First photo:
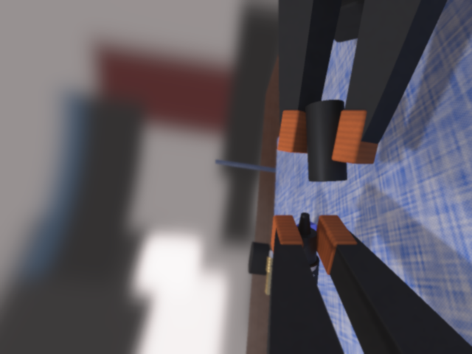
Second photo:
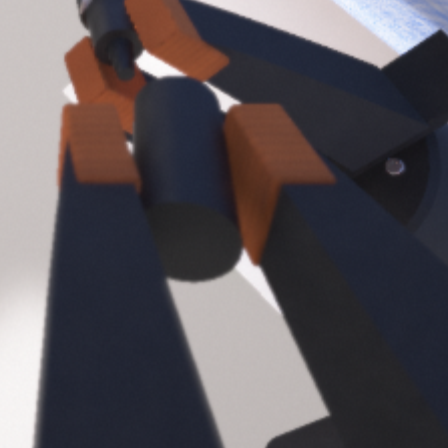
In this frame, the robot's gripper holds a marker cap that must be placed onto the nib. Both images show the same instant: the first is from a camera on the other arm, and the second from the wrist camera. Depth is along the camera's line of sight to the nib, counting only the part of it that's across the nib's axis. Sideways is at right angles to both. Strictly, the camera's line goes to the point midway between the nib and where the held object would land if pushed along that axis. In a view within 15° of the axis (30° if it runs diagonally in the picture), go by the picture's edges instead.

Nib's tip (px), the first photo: (305, 214)
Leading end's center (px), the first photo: (327, 180)
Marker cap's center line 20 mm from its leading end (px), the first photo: (325, 139)
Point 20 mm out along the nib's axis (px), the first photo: (307, 176)
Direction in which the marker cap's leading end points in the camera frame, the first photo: [0.05, 1.00, 0.02]
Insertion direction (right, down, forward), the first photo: [0.03, 0.96, 0.28]
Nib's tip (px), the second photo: (126, 74)
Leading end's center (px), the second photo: (176, 108)
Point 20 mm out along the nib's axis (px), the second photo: (142, 138)
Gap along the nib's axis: 17.8 mm
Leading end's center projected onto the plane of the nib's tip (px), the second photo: (158, 53)
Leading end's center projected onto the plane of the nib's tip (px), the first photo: (324, 214)

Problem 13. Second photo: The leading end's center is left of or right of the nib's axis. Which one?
Right

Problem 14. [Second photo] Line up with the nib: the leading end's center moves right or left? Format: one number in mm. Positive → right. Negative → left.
-8.5

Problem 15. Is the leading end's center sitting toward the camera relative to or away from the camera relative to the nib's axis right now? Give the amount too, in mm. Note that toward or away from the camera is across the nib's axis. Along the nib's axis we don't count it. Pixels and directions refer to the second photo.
Toward, 4.1 mm

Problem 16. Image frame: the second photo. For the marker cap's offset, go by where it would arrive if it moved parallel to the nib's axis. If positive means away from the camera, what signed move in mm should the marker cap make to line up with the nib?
+4.1 mm

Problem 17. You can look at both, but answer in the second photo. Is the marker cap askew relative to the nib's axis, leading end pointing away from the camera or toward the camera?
Away
